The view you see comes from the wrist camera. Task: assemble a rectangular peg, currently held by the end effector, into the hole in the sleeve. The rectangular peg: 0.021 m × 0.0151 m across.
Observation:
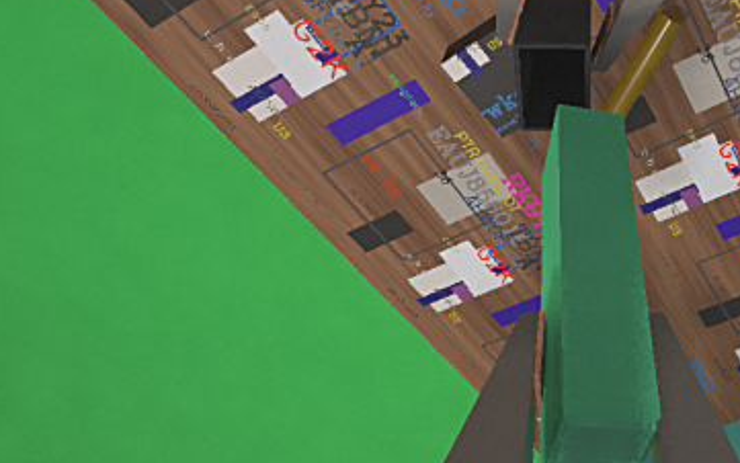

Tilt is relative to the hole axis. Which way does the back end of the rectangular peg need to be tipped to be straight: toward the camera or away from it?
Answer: The back end needs to be tipped toward the camera.
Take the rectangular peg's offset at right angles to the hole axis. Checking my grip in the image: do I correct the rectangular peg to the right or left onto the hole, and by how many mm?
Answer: Left, 7.4 mm
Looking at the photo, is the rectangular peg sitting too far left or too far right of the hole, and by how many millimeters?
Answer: Too far right, 7.4 mm
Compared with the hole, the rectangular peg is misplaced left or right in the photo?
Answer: Right
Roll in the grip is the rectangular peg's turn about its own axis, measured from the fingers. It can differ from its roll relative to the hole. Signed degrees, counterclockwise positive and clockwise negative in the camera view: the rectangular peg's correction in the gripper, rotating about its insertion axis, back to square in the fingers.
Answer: 12.2°
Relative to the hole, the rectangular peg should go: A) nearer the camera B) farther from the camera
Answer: A
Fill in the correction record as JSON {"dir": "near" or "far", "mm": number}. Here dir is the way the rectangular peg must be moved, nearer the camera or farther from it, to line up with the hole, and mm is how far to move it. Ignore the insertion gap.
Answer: {"dir": "near", "mm": 7.1}
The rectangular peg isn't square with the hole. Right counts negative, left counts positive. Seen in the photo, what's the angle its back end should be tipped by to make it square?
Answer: 2.8°
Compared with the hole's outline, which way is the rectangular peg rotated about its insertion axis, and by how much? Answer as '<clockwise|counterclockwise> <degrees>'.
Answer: clockwise 12.1
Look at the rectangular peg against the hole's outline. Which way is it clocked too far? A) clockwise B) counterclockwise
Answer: A
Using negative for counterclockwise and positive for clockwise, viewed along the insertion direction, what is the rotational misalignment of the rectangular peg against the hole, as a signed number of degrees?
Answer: +12.1°
